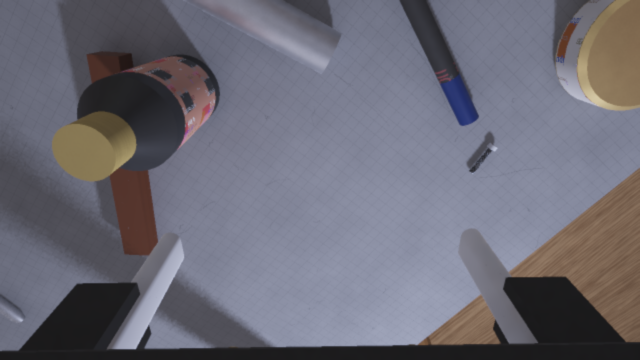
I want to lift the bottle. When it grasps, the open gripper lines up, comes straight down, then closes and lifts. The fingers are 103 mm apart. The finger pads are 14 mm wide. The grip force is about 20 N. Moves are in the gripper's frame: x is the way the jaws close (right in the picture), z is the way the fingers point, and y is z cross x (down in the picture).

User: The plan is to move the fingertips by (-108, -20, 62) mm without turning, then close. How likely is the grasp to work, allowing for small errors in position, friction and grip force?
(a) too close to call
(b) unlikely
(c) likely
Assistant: c

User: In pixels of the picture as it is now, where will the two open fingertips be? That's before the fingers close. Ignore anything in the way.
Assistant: (2, 143) and (206, 141)

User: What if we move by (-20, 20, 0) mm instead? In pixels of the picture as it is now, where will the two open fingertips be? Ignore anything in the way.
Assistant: (143, 288) and (401, 284)

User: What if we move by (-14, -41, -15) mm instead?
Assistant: (93, 158) and (446, 153)
